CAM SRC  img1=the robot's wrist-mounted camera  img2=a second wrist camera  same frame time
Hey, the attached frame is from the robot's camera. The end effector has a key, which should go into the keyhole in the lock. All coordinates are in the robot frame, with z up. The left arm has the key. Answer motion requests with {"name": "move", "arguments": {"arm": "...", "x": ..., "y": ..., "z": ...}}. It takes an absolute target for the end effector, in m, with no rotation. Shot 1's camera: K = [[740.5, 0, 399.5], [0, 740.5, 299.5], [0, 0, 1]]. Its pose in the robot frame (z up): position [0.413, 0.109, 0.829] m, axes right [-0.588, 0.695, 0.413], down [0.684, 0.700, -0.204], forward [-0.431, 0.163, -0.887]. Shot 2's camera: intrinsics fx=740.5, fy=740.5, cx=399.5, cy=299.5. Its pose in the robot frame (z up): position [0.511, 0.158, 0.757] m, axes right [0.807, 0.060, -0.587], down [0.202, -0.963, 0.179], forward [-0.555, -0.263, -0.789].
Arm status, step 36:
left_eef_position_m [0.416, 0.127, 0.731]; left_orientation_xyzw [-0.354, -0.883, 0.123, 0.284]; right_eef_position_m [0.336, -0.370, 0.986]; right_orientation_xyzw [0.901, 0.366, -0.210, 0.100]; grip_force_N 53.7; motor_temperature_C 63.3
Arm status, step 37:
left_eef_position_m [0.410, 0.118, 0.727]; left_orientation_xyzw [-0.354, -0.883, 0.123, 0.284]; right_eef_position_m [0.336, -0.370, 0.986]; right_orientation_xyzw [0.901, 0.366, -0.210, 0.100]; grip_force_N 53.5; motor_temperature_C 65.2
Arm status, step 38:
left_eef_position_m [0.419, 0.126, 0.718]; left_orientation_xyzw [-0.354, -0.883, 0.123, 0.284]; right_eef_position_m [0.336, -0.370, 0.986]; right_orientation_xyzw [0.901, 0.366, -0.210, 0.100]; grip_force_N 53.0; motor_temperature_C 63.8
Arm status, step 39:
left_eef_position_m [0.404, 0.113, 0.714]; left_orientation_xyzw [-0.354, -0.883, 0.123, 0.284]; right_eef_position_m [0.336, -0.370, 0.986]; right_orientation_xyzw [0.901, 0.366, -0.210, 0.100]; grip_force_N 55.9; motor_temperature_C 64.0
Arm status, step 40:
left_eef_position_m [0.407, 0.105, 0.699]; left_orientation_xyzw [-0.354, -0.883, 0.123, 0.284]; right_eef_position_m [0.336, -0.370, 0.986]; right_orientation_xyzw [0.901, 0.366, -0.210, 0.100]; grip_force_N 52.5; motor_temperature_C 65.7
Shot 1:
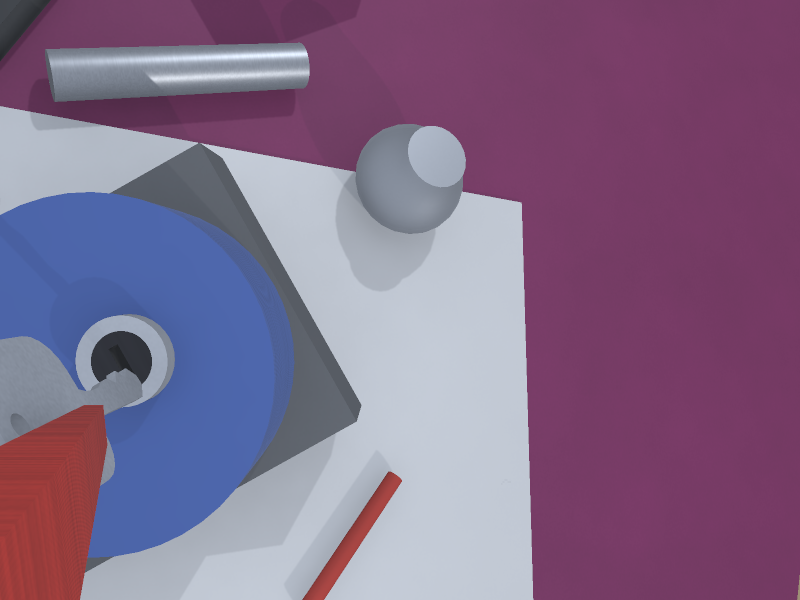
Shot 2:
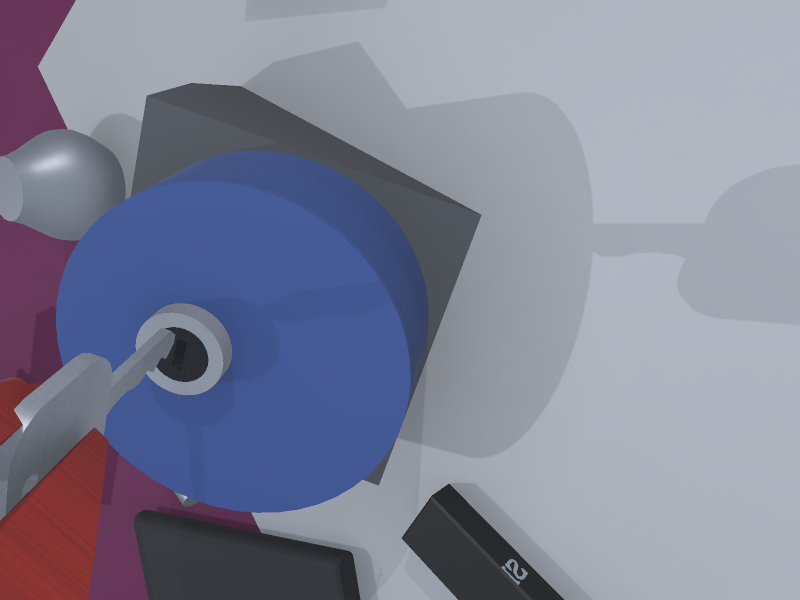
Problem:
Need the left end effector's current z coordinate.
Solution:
0.699 m
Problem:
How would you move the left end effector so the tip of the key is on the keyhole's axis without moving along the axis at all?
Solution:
{"name": "move", "arguments": {"arm": "left", "x": 0.407, "y": 0.099, "z": 0.698}}
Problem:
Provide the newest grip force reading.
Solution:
52.5 N
